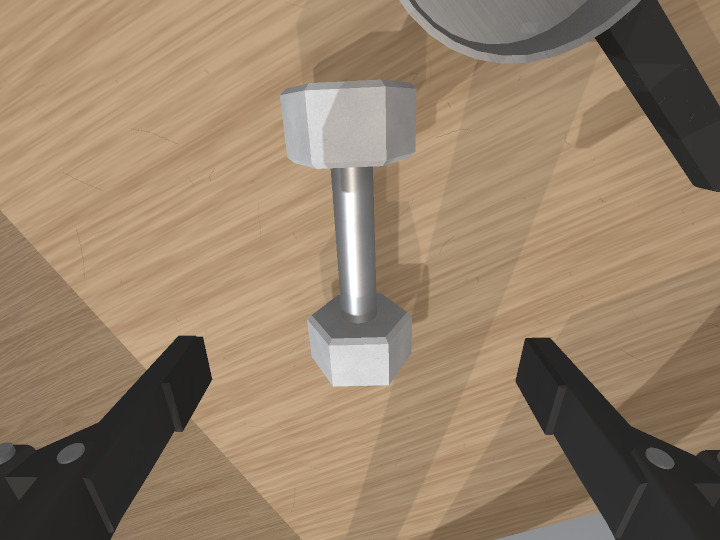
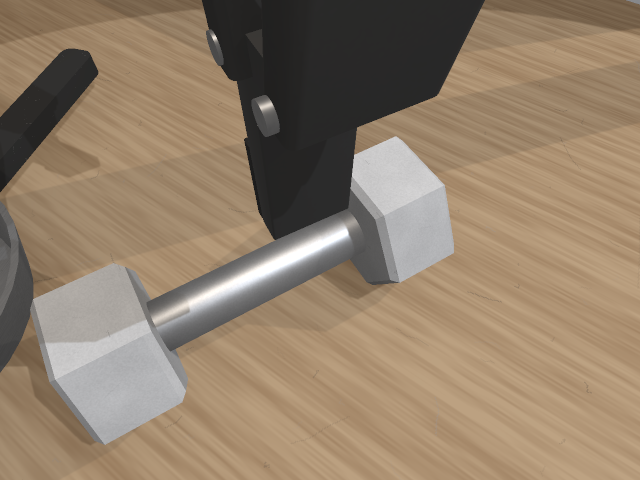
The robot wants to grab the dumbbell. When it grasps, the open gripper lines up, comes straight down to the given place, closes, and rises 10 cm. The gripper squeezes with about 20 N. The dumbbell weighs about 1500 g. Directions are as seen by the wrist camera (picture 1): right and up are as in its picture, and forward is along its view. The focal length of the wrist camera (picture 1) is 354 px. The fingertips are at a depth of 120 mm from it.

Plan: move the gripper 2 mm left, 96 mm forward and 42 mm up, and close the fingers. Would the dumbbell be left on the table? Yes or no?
Yes

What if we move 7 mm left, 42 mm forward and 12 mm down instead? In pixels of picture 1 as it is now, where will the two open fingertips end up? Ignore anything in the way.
[232, 360] and [461, 361]

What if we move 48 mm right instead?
[350, 358] and [663, 359]

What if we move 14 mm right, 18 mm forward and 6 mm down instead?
[264, 362] and [534, 364]

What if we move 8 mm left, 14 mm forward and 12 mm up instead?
[204, 316] and [482, 317]

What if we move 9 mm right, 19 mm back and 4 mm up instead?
[212, 360] and [582, 362]

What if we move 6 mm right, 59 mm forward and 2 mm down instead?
[270, 333] and [478, 334]
